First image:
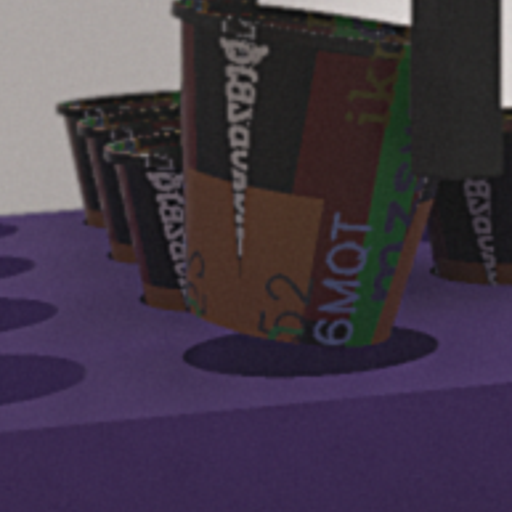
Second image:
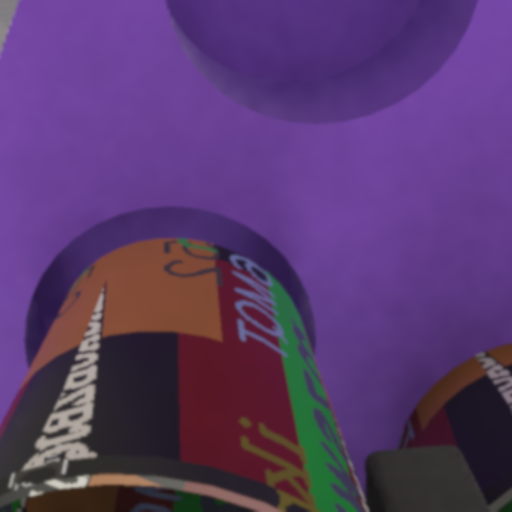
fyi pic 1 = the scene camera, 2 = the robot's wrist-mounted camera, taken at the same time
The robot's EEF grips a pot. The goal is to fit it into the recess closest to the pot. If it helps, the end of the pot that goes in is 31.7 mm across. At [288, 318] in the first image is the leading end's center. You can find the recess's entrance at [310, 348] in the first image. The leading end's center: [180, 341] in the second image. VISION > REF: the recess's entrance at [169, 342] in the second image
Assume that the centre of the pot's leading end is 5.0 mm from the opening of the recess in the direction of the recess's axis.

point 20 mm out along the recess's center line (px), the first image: [302, 219]
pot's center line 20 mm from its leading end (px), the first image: [306, 190]
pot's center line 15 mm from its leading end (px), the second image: [174, 427]
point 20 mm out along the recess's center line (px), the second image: [182, 435]
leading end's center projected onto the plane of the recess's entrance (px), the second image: [177, 321]
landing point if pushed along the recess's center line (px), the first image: [290, 350]

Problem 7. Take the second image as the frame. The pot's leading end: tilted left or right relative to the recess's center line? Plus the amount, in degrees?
8.6° right

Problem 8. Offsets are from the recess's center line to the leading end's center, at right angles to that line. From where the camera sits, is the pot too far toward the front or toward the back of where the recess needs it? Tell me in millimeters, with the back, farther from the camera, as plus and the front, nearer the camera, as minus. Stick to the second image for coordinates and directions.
-3 mm

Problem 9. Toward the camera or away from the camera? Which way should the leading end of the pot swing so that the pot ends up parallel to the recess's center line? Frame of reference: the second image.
away

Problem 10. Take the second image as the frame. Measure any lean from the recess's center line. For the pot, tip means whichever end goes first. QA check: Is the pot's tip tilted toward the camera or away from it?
The tip is tilted 7.6° toward the camera.

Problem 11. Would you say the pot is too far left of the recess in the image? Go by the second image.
No

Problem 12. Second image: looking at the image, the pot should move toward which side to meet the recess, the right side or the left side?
the left side

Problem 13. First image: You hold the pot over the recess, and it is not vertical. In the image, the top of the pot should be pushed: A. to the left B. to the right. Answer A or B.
A
